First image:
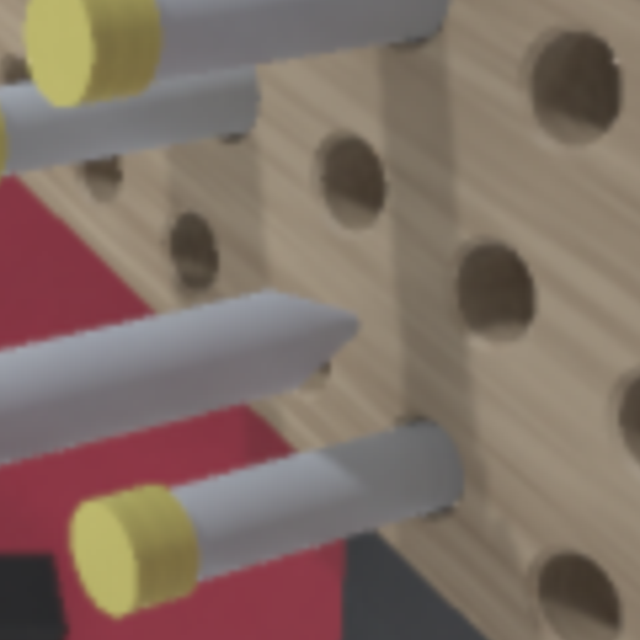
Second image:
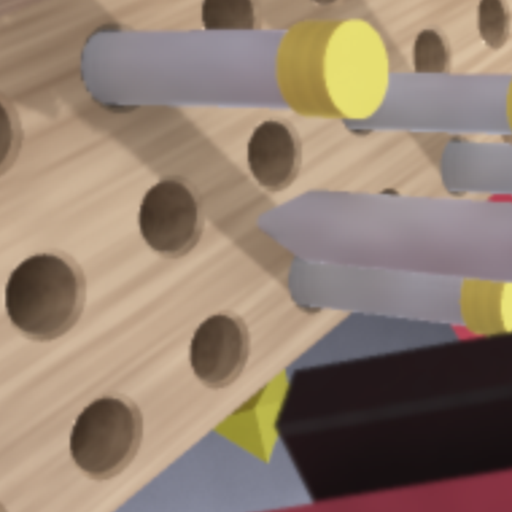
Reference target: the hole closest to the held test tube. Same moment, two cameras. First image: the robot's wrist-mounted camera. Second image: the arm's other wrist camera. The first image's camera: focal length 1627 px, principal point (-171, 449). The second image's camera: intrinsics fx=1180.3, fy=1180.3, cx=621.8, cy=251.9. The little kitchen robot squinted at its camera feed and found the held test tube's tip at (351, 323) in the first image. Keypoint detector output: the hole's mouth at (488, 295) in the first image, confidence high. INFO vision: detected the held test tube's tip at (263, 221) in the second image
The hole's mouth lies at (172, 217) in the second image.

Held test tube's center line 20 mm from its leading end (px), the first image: (207, 358)
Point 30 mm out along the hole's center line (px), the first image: (285, 344)
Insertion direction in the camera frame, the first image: [0.91, -0.22, 0.36]
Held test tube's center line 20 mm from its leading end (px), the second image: (359, 230)
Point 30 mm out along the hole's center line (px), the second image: (307, 228)
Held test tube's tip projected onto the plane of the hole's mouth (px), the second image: (176, 214)
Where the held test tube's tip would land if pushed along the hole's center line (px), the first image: (483, 291)
